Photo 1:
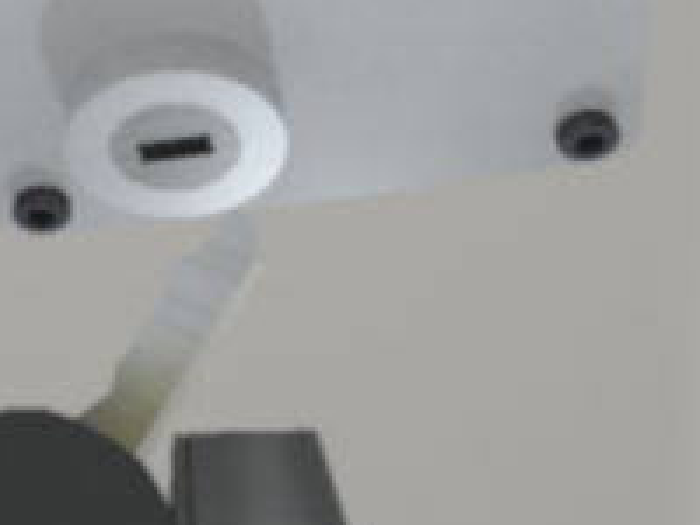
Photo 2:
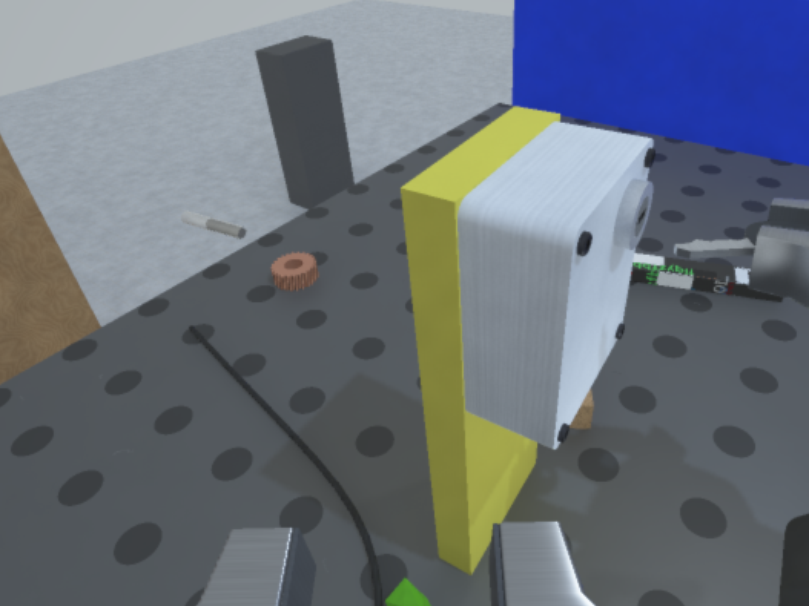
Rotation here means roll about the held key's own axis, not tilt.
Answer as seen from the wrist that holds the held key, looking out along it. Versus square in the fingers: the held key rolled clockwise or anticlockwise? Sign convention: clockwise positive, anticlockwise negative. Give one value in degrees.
-11

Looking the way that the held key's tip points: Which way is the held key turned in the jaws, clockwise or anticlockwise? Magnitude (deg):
anticlockwise, 11 deg

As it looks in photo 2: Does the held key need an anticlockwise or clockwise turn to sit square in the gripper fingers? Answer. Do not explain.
anticlockwise

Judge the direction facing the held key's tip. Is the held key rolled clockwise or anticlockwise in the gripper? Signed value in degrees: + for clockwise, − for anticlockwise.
11
